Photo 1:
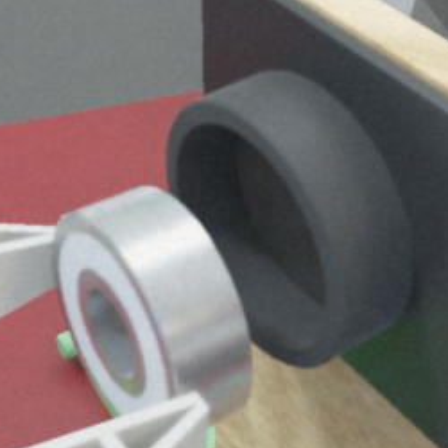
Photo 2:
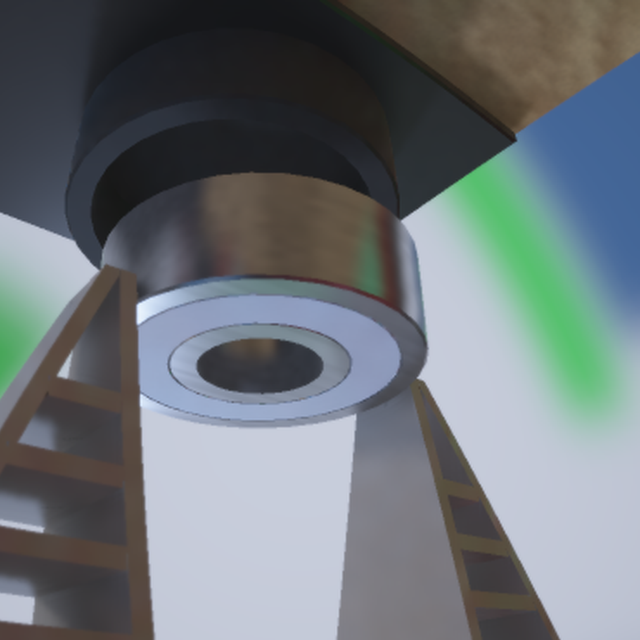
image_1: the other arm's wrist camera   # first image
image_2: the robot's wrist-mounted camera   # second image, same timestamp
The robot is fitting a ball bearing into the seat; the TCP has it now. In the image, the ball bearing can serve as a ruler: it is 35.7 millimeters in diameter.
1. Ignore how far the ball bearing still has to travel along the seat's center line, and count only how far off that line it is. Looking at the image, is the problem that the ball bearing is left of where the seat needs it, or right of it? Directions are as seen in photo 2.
It's right of it.
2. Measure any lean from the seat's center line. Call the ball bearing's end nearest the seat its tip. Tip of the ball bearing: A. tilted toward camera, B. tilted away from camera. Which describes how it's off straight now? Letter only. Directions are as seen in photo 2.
A
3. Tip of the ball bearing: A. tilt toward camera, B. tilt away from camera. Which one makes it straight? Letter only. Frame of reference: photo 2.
B
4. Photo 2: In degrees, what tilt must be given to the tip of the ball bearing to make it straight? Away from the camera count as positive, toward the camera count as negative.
+3.8°
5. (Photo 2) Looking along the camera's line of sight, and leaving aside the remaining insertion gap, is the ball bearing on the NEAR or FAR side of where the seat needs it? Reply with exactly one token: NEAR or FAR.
NEAR
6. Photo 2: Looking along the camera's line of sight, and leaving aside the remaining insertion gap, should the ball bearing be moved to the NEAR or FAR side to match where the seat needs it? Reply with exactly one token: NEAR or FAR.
FAR
